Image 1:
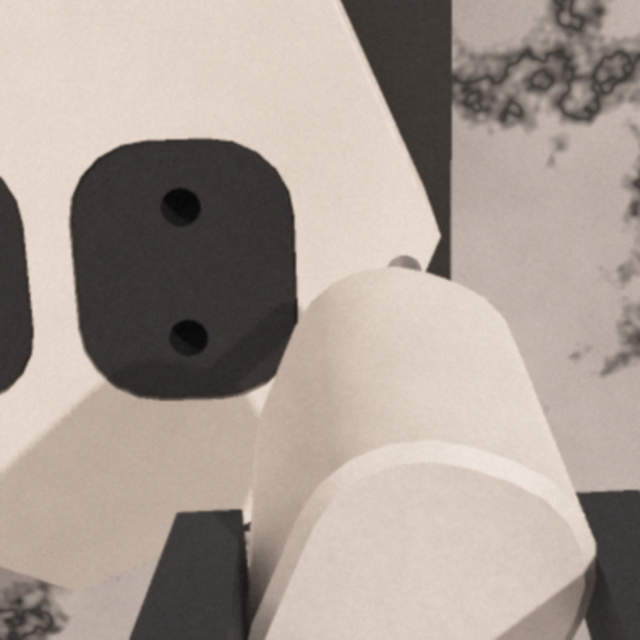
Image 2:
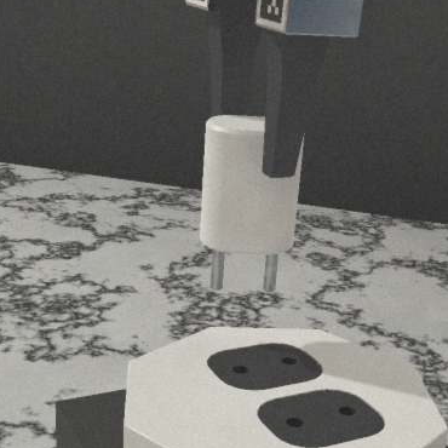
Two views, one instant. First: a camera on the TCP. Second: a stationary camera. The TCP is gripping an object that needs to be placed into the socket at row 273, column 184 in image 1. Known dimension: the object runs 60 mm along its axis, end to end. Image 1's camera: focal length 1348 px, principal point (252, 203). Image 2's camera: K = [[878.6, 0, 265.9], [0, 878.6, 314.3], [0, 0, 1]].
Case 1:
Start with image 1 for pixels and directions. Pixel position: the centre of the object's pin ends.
(374, 338)
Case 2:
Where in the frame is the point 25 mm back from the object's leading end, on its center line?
(389, 431)
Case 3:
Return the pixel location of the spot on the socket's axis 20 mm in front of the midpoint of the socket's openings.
(173, 330)
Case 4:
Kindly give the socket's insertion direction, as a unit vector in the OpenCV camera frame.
[0.02, -0.30, 0.95]
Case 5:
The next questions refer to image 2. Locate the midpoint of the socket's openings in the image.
(265, 365)
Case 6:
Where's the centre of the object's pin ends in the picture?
(242, 289)
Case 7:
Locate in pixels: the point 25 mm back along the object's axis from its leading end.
(247, 223)
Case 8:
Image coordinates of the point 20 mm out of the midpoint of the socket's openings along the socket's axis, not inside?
(269, 311)
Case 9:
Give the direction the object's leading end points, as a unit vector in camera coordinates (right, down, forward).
[-0.08, 0.91, 0.40]
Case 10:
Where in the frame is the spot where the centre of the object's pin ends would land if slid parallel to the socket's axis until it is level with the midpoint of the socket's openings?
(239, 334)
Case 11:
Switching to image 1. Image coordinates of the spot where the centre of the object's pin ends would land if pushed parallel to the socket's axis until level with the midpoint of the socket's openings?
(366, 286)
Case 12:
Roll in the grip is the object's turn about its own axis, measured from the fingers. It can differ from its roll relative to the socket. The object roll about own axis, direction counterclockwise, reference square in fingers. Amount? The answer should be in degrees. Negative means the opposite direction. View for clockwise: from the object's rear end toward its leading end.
-25
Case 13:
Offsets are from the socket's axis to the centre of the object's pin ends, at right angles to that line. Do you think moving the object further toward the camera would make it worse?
No
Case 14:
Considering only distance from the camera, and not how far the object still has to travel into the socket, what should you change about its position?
Move it closer to the camera
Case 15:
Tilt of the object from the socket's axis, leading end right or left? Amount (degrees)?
0 degrees
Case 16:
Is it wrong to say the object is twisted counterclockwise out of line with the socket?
Yes
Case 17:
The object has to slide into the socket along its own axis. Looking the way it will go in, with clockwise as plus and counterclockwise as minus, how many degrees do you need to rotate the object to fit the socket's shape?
-22°
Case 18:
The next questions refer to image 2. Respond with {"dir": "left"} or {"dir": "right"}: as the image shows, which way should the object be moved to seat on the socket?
{"dir": "right"}
